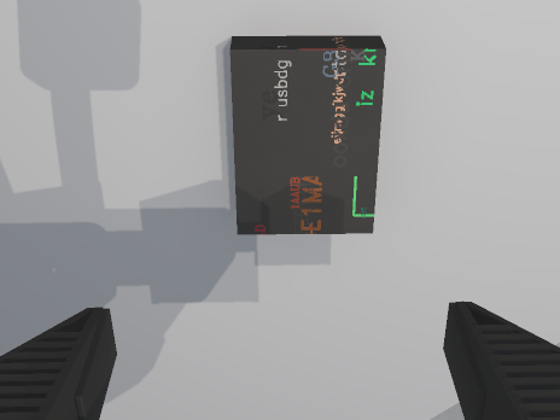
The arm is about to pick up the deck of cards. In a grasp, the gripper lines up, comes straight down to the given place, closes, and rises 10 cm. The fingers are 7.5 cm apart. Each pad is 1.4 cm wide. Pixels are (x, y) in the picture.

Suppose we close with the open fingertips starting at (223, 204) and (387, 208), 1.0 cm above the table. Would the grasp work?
Yes
